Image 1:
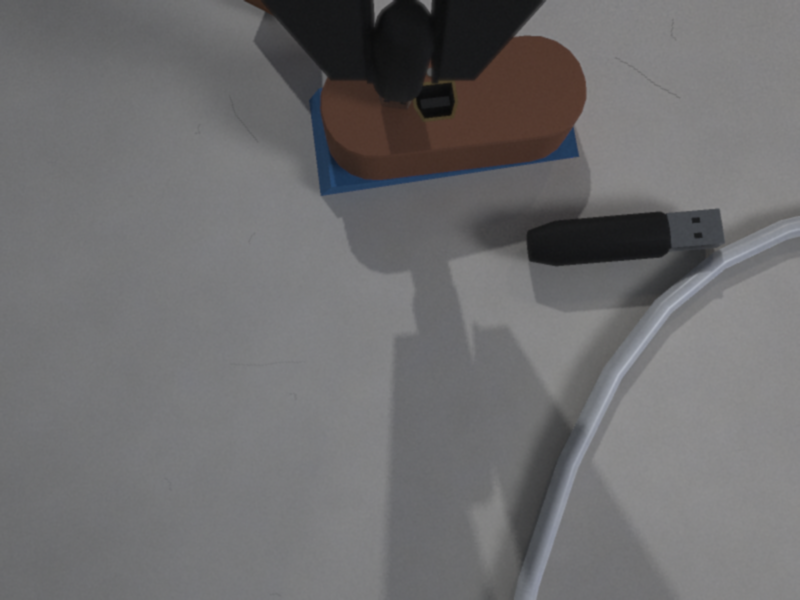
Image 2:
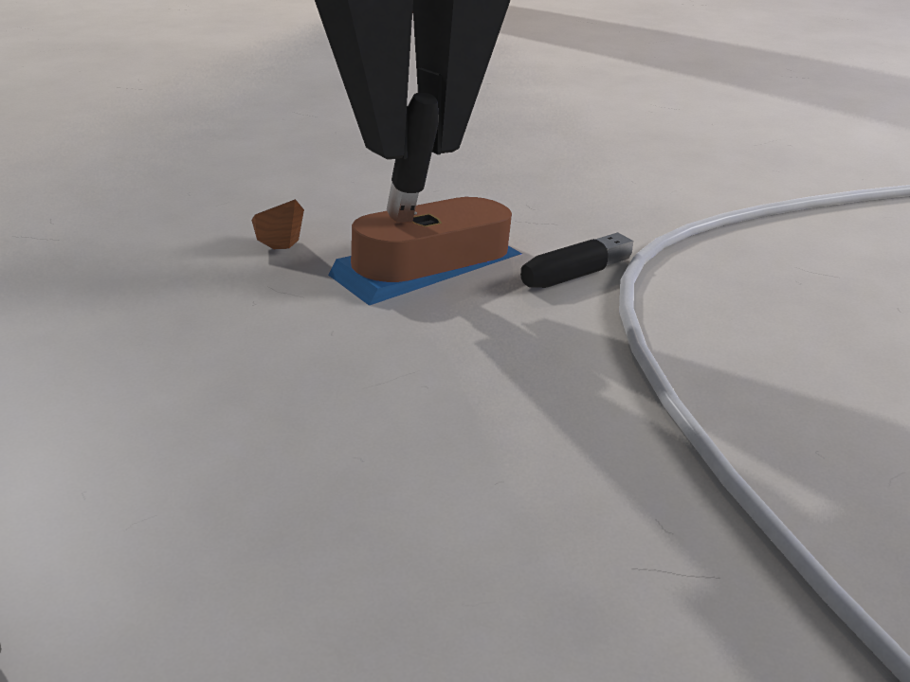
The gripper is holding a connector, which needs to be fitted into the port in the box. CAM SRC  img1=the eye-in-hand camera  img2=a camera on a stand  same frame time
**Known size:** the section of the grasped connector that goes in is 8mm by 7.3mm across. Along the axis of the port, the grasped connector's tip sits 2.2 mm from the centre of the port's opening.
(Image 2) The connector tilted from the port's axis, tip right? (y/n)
no

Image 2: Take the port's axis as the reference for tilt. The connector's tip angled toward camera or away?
away

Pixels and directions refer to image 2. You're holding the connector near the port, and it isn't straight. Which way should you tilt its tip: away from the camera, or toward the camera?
toward

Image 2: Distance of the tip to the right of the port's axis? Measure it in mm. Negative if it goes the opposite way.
-8.2

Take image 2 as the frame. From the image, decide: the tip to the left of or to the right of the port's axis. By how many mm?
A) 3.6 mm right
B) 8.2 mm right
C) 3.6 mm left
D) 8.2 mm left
D

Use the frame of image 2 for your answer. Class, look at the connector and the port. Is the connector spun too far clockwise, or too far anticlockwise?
clockwise

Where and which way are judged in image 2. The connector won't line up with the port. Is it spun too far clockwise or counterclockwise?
It's spun 15° too far clockwise.

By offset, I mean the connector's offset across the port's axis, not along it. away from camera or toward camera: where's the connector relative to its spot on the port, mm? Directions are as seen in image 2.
toward camera, 3.3 mm

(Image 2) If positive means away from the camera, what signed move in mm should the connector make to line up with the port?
+3.3 mm
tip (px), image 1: [396, 91]
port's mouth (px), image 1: [435, 100]
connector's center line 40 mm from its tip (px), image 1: [405, 27]
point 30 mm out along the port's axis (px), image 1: [447, 22]
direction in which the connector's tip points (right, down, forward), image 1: [-0.04, -0.06, 1.00]
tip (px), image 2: [400, 216]
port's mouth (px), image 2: [425, 220]
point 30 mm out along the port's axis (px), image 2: [431, 131]
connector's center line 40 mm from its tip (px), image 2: [424, 105]
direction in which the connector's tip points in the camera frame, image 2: [-0.21, 0.75, 0.63]
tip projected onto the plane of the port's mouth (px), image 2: [400, 222]
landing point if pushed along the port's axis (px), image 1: [396, 96]
